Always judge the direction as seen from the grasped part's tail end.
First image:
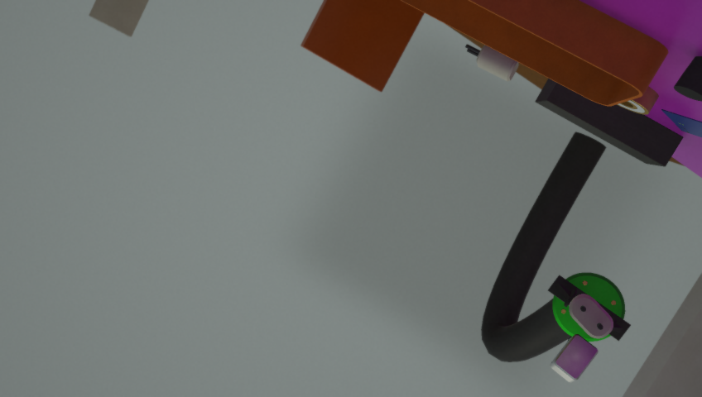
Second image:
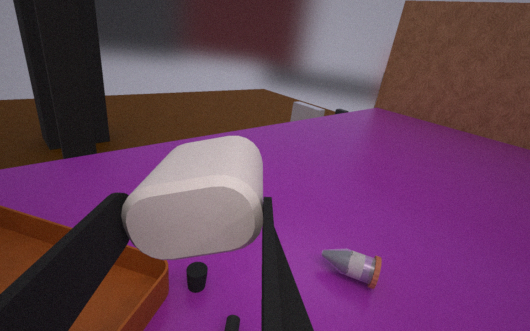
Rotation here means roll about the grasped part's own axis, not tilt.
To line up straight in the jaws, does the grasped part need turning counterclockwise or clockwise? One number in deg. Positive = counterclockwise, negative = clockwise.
-12
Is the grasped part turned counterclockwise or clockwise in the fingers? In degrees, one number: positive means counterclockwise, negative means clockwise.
12
